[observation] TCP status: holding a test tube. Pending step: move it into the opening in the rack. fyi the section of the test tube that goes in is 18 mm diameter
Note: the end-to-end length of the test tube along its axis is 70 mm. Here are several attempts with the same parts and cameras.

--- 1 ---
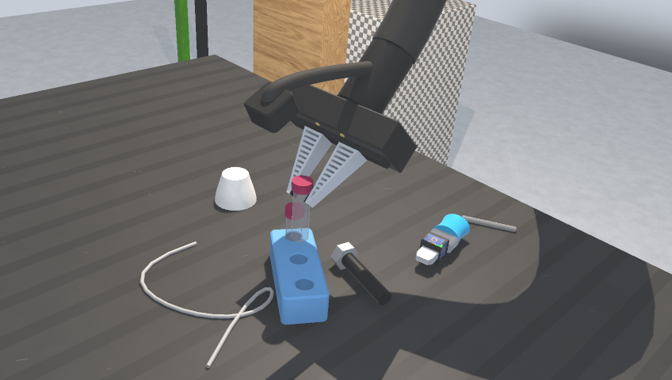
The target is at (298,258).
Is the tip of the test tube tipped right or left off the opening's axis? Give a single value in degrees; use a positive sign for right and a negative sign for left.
0
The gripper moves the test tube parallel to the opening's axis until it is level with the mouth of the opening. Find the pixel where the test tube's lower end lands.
(298,258)
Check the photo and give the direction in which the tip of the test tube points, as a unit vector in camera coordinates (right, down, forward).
[-0.07, 0.86, 0.51]

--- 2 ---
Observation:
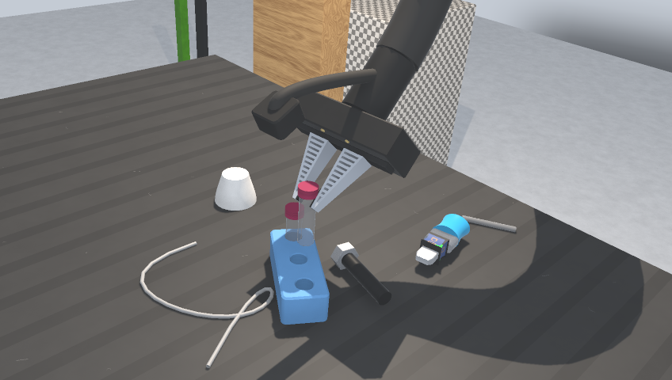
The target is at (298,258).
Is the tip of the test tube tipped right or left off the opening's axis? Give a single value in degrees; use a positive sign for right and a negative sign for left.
0
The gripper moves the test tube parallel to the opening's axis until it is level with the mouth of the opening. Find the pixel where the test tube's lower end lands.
(304,254)
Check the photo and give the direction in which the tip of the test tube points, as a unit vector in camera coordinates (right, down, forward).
[-0.07, 0.86, 0.51]

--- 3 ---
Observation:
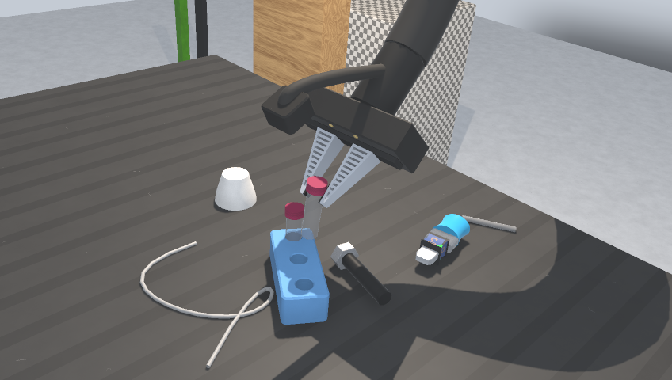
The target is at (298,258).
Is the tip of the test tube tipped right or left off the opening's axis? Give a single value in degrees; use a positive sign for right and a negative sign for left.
-4
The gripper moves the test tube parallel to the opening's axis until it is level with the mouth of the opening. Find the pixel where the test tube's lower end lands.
(308,251)
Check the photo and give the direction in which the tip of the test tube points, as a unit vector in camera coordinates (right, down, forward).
[-0.14, 0.81, 0.56]
